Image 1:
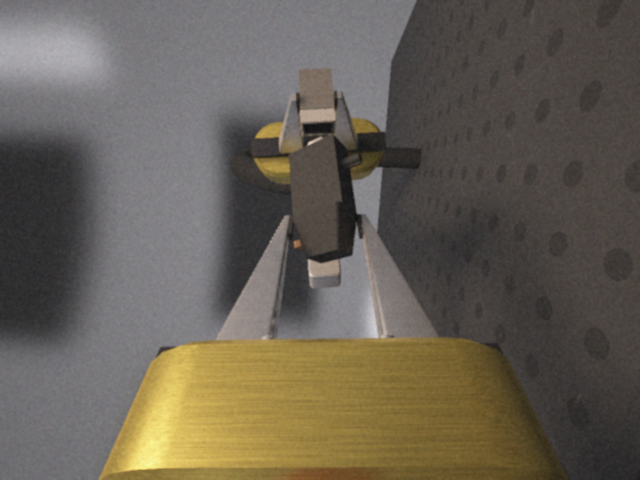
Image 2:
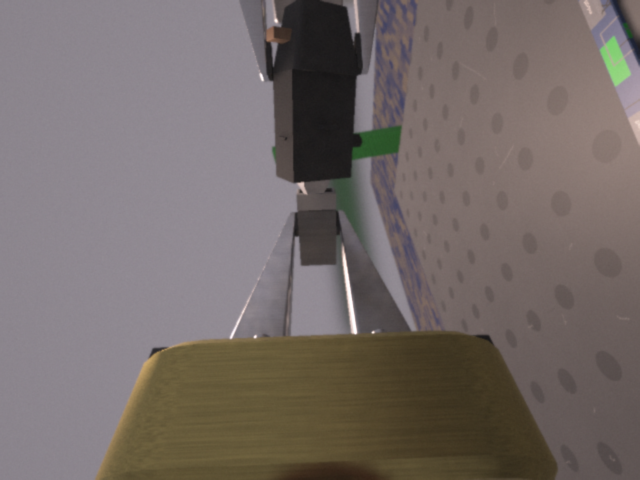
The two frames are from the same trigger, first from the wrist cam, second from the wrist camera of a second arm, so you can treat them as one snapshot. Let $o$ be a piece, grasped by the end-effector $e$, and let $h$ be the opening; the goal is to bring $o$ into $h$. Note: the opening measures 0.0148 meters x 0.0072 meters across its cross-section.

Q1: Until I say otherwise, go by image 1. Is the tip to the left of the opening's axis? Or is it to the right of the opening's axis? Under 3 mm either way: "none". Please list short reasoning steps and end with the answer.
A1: Tip at (316, 141), opening at (318, 128)
Gap along the axis ≈ 1.1 mm
Pushed straight in, it lands at (316, 139)
Its miss has a component of 2.0 px left
Scale that way ≈ 1.76 px/mm
Offset = 2.0 / 1.76 = 1.1 mm
Answer: none
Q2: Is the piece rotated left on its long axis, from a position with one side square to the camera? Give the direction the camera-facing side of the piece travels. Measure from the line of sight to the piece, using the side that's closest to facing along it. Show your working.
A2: Across its tip, its midline runs from (310, 144) to (323, 138)
Square to the camera, that would run from (309, 142) to (324, 140)
So it's rolled about 28° left
Answer: yes
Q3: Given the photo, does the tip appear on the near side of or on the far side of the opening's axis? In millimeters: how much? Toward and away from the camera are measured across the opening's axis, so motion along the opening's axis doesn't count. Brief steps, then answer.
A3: Image 1: tip at (316, 141), opening at (318, 128)
Image 2: tip at (313, 192), opening at (315, 190)
Let g be the gap along the axis, d the offset away from image 1's camera, and s the offset to the right in image 1
s ≈ -1.1 mm
In image 1 it looks 6.9 mm out along the axis: 0.77 g + 0.64 d = 6.9
In image 2 it looks -1.0 mm out along the axis: 0.98 g - 0.22 d = -1.0
Solving: g = 1.1 mm, d = 9.5 mm
Answer: far side, 9.5 mm
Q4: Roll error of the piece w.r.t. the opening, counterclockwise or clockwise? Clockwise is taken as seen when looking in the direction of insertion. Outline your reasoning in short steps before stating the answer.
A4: Across its tip, its midline runs from (310, 144) to (323, 138)
Matched to the opening, that would run from (309, 141) to (324, 140)
So it's rolled about 30° counterclockwise
Answer: counterclockwise
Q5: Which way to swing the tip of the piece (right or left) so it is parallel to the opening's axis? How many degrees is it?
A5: right, 3 degrees
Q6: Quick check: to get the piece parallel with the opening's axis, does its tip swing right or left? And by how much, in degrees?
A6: right, 3 degrees
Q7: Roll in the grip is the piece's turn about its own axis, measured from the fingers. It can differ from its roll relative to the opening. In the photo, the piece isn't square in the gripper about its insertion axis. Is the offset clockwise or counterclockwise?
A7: Counterclockwise
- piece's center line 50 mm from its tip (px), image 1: (325, 219)
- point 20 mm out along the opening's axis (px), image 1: (319, 159)
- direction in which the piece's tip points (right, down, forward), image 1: [-0.09, -0.94, 0.34]
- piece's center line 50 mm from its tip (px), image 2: (315, 69)
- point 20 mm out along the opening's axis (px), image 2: (314, 148)
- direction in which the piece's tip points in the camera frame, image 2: [-0.02, 0.93, 0.38]
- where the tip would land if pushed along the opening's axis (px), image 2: (313, 195)
